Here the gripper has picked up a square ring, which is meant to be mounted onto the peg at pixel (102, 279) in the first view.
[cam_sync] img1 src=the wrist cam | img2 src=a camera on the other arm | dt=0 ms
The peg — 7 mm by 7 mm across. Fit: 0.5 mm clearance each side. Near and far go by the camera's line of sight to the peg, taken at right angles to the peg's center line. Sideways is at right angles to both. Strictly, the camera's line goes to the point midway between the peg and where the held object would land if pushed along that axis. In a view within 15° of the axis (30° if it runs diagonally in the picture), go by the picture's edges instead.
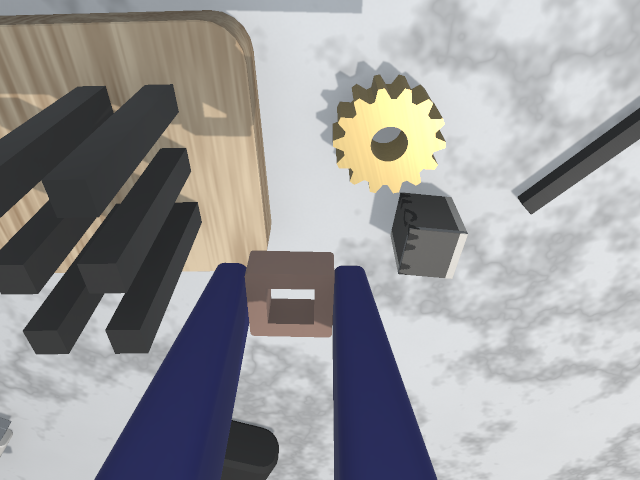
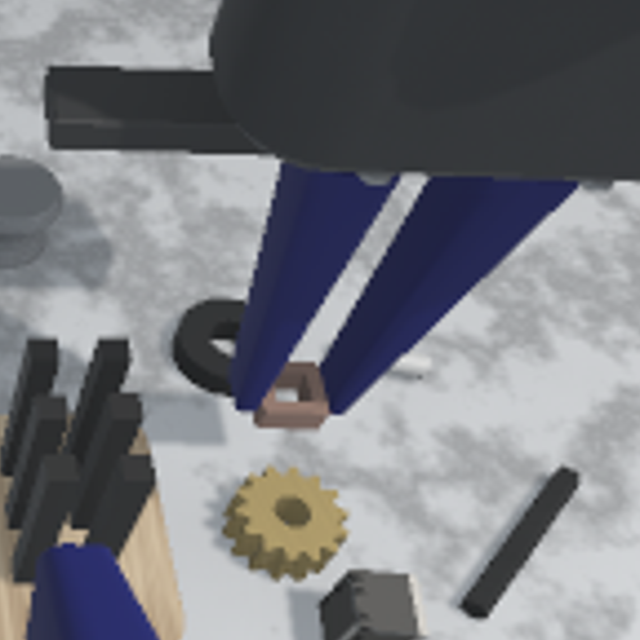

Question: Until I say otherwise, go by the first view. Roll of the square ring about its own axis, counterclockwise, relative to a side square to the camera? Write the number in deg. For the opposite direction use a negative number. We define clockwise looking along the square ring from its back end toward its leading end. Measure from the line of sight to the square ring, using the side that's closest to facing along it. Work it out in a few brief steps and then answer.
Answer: Across its leading end, its midline runs from (252, 281) to (332, 283)
Square to the camera, that would run from (252, 278) to (332, 285)
So it's rolled about 5° counterclockwise
Answer: 5
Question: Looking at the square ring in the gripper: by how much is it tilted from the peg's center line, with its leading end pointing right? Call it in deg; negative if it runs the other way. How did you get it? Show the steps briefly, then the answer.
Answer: Leading end at (292, 282)
10 mm back along its center line: (288, 323)
If it were straight, that would be at (288, 323)
The difference has a component of 0.0 px left
At about 6.11 px/mm, that's 0.0 / 6.11 = 0.0 mm
Its back end leans asin(0.0 / 10) = 0° that way
Answer: 0
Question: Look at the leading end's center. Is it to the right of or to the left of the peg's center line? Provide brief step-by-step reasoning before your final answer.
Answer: Leading end at (292, 282), peg at (102, 279)
Gap along the axis ≈ 1.1 mm
Pushed straight on, it lands at (293, 278)
Its miss has a component of 179.5 px right
Scale that way ≈ 5.68 px/mm
Offset = 179.5 / 5.68 = 31.6 mm
Answer: right
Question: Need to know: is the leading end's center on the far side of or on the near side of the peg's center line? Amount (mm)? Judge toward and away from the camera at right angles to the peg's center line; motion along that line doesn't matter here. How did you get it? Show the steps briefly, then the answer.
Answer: The first view: leading end at (292, 282), peg at (102, 279)
The second view: leading end at (281, 404), peg at (126, 406)
Let g be the gap along the axis, d the offset away from the first view's camera, and s the offset to the right in the first view
s ≈ 31.6 mm
In the first view it looks -13.7 mm out along the axis: 0.73 g + 0.66 d - 0.16 s = -13.7
In the second view it looks 12.0 mm out along the axis: 0.63 g - 0.77 d + 0.01 s = 12.0
Solving: g = 1.1 mm, d = -14.3 mm
Answer: near side, 14.3 mm
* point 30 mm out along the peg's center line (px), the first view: (7, 431)
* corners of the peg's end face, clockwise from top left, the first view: (76, 264), (115, 263), (126, 293), (89, 293)
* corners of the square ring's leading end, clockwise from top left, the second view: (244, 378), (306, 380), (319, 431), (255, 429)
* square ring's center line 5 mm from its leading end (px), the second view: (289, 390)
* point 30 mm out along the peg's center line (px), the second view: (161, 317)
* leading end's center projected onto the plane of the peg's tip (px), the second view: (279, 407)
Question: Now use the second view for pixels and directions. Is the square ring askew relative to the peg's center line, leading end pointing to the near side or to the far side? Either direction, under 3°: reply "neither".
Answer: neither
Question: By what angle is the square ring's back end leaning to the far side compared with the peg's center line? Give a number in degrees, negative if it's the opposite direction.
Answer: 0
